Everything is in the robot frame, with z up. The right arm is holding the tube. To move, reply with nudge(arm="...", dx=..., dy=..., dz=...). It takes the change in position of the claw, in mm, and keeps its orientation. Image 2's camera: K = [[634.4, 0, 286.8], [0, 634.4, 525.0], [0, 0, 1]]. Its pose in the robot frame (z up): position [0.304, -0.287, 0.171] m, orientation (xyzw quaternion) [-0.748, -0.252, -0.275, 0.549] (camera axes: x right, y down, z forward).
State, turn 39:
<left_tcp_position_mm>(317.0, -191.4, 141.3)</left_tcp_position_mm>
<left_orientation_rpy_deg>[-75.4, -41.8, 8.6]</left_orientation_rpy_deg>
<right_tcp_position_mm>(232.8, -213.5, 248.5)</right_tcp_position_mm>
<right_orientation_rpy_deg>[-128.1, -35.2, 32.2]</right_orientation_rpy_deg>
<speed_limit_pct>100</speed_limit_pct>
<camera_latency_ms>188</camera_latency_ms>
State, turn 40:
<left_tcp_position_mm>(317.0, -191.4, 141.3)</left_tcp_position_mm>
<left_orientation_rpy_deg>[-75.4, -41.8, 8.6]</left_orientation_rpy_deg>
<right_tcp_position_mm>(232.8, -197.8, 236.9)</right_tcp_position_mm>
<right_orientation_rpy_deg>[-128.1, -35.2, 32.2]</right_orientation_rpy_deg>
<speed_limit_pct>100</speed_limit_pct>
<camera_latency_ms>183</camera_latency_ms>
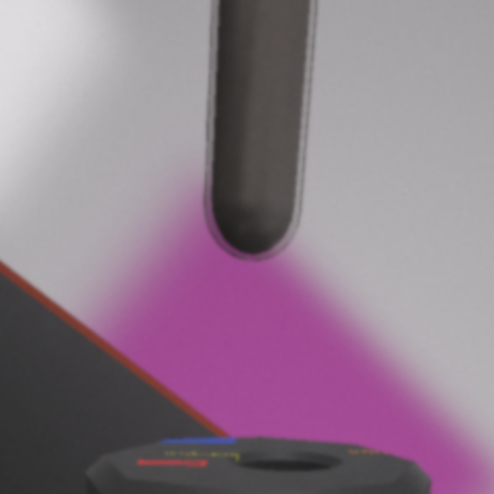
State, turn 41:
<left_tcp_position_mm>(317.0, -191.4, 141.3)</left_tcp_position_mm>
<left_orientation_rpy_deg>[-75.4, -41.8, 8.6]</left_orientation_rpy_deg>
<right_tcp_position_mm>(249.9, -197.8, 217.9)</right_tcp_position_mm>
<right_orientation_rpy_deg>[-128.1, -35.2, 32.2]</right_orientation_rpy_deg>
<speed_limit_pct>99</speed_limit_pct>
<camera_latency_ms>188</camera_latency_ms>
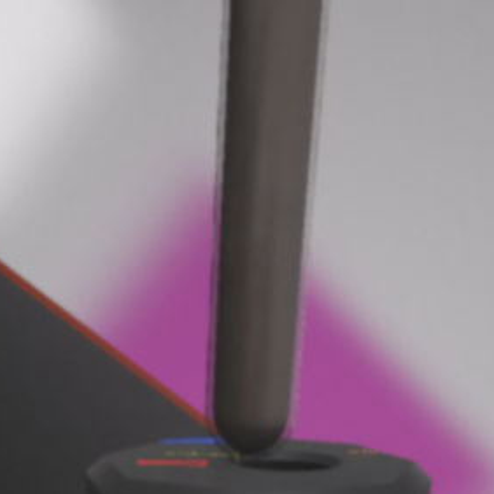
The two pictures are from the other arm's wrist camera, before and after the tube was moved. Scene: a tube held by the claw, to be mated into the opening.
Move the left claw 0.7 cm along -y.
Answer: nudge(arm="left", dx=0.0, dy=-7.0, dz=0.0)
